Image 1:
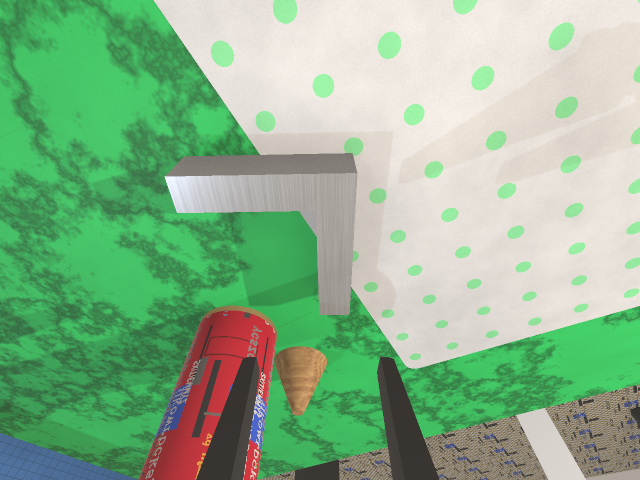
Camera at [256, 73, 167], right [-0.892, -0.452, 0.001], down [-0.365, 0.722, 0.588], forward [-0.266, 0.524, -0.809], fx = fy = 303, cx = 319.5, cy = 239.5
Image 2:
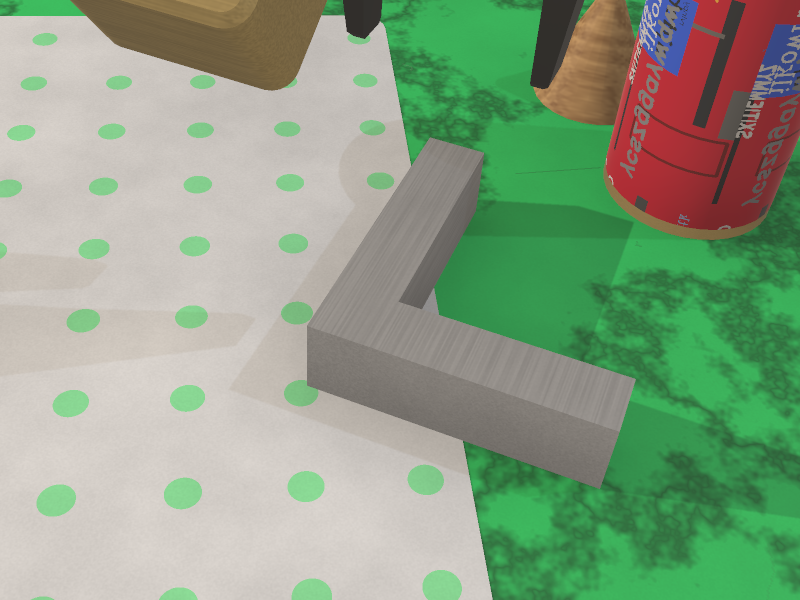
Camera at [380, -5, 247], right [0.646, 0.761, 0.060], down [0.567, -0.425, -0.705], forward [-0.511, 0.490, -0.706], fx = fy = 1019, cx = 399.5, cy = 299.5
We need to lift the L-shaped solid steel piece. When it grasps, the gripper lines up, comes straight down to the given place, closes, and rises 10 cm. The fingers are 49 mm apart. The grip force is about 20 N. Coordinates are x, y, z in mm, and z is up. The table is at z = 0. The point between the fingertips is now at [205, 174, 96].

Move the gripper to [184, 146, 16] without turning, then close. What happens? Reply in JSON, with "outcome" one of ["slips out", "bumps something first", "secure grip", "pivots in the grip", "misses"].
{"outcome": "bumps something first"}

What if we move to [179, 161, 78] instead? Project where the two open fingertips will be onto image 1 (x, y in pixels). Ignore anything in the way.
[329, 328] and [436, 328]

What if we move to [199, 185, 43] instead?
[276, 291] and [362, 291]
